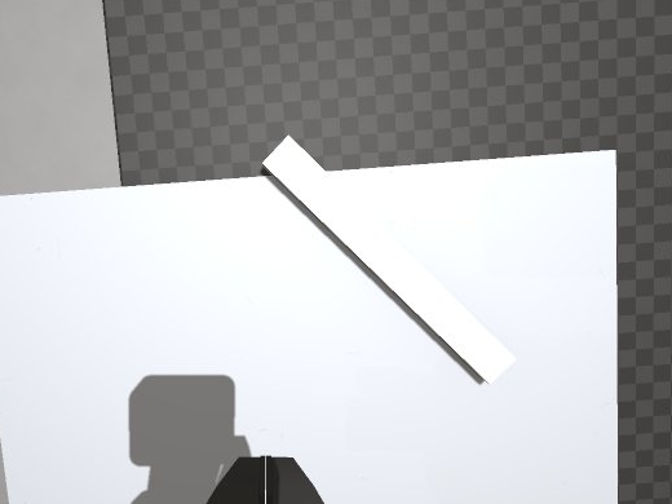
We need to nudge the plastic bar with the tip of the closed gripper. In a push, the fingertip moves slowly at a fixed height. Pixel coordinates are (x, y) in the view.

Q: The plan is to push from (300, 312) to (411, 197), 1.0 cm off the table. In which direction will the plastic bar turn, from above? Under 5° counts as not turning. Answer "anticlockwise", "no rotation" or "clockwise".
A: clockwise
